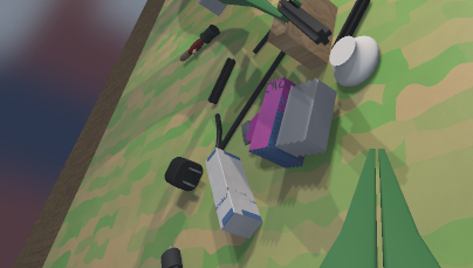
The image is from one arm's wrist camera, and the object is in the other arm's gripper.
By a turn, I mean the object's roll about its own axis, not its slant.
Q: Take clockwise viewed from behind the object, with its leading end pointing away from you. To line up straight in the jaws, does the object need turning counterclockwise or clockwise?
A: Clockwise
